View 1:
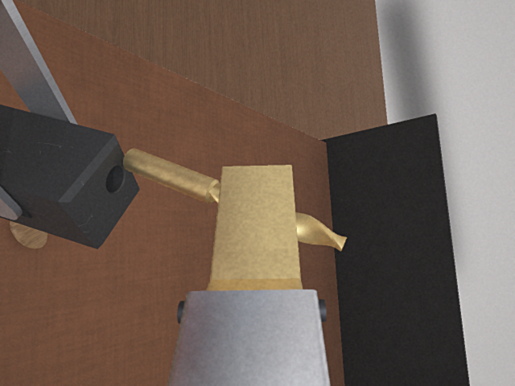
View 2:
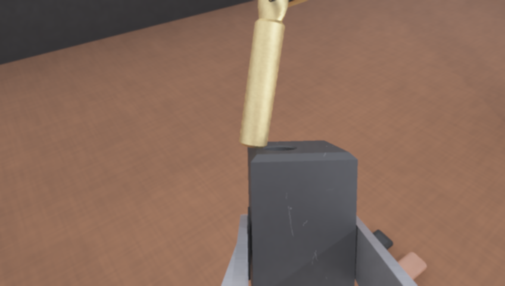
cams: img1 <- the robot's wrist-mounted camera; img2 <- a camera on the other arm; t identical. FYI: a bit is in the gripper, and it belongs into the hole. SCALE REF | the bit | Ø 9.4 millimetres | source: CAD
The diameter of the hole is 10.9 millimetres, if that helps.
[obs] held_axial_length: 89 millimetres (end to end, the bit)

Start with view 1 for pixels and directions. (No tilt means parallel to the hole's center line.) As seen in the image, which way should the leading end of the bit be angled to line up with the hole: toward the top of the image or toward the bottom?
bottom
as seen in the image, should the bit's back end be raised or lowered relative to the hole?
it should be raised.
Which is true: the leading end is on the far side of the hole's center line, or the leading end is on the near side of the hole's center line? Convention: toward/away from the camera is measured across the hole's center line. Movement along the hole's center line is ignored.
Far side
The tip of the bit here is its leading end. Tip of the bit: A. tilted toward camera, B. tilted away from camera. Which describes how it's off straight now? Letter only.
B
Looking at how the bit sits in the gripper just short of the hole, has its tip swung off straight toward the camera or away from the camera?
Its tip has swung 8° away from the camera.
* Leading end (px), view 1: (130, 158)
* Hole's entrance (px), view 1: (116, 179)
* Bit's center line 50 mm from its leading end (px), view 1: (238, 202)
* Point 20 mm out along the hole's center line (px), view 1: (162, 192)
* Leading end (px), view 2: (252, 145)
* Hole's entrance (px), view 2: (279, 147)
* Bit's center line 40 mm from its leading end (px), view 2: (270, 21)
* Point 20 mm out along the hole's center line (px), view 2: (279, 89)
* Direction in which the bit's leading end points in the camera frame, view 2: [-0.14, 0.97, 0.18]
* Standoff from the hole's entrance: 1 mm
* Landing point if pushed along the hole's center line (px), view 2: (252, 149)
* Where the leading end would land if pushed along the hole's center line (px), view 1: (127, 158)
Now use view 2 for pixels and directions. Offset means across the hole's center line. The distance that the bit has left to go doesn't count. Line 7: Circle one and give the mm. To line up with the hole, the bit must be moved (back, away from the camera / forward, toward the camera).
Back, away from the camera, 3 mm
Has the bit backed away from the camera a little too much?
No
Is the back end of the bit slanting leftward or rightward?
It slants rightward.
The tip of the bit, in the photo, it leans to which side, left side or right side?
left
